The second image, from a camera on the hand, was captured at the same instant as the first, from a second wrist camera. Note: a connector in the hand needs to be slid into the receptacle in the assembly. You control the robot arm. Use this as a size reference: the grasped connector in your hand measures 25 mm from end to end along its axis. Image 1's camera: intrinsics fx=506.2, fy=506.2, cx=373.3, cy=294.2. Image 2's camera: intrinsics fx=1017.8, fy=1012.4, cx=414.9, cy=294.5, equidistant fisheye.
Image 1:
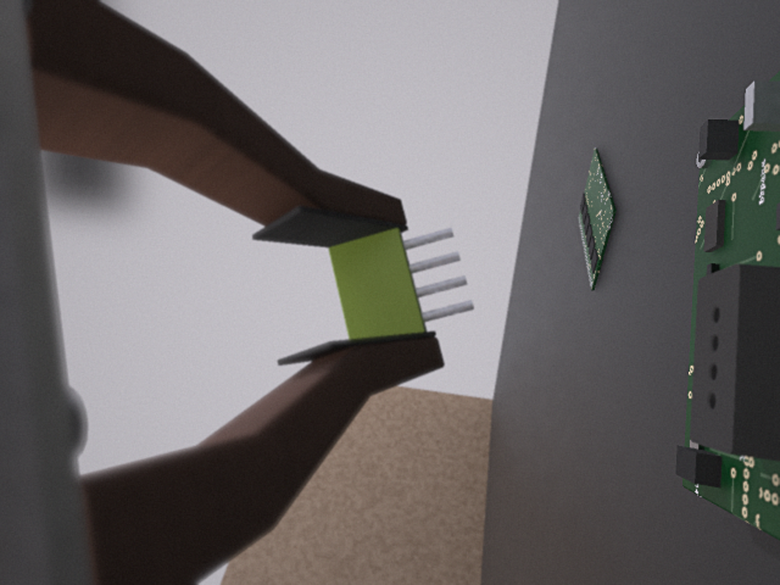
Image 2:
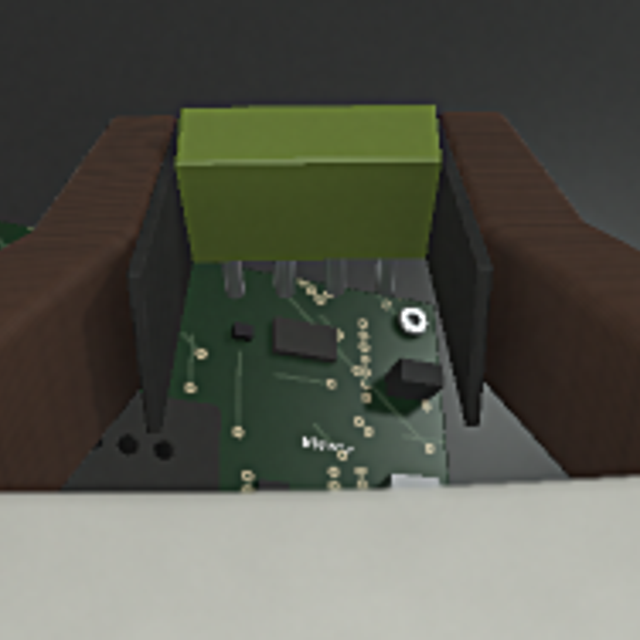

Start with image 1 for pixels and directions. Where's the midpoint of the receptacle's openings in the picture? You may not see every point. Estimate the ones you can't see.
[713, 357]
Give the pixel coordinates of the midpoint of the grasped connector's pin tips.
[462, 267]
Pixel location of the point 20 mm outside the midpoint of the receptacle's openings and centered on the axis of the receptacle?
[593, 343]
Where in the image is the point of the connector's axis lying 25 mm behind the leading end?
[343, 300]
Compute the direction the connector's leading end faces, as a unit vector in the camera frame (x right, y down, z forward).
[0.96, -0.26, -0.13]
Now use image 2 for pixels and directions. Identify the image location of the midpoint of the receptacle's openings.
[110, 441]
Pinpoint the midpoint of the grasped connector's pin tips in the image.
[310, 289]
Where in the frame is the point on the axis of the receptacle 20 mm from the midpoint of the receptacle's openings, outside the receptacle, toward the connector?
[140, 379]
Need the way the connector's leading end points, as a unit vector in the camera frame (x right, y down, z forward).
[-0.08, 0.51, 0.86]
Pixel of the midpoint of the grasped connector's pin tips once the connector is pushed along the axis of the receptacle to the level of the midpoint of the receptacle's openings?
[195, 452]
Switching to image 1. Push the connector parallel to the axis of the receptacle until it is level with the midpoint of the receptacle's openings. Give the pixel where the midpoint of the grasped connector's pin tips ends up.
[715, 290]
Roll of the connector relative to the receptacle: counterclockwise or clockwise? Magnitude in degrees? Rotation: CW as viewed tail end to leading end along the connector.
0°
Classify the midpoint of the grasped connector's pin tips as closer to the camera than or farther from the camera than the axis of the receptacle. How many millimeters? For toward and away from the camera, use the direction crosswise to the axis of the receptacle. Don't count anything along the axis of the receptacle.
Farther, 1.9 mm
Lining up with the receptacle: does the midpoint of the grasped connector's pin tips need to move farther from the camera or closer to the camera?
Closer
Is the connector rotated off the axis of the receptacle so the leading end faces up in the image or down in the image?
Up
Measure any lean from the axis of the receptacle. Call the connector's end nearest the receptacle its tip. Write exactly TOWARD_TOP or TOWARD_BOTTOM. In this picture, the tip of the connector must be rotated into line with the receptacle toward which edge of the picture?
TOWARD_BOTTOM
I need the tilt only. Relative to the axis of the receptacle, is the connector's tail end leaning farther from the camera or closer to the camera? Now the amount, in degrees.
Closer, 4°
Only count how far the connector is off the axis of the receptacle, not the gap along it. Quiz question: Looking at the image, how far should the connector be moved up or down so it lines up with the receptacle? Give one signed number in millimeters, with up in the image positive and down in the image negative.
-11.9 mm
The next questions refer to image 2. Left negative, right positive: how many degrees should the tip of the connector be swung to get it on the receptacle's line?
-21°
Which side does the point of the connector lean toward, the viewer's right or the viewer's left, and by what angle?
The viewer's right, 21°
